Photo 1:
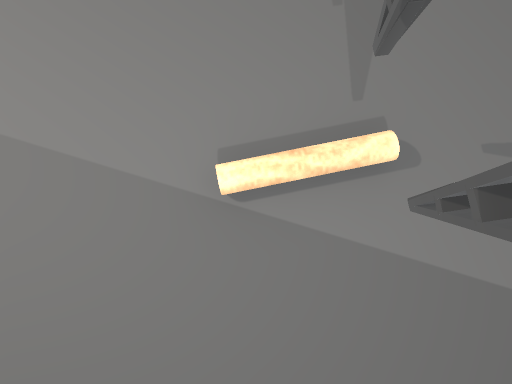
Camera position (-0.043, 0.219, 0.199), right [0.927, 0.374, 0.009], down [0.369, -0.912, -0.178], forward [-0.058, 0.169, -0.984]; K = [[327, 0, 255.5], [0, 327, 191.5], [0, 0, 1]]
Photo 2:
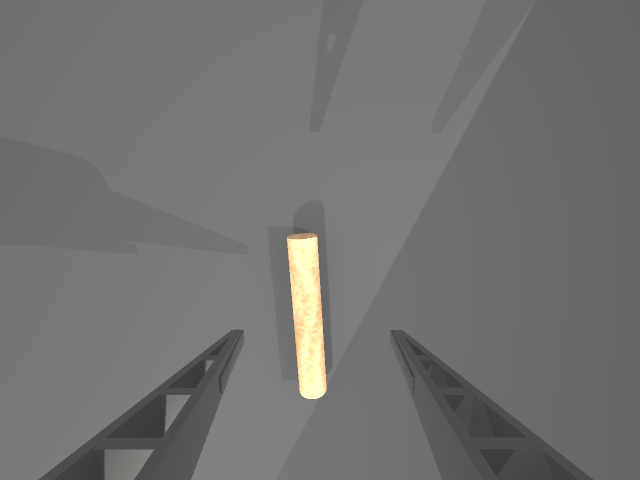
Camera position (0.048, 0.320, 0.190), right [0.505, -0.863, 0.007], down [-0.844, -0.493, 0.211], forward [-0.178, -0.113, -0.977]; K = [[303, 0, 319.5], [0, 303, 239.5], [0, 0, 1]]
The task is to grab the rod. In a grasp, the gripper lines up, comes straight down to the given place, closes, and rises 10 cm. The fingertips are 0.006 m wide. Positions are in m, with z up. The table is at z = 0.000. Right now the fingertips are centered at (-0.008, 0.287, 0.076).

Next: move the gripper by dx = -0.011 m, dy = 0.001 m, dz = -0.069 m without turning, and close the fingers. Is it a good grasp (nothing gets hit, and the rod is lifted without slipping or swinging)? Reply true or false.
true
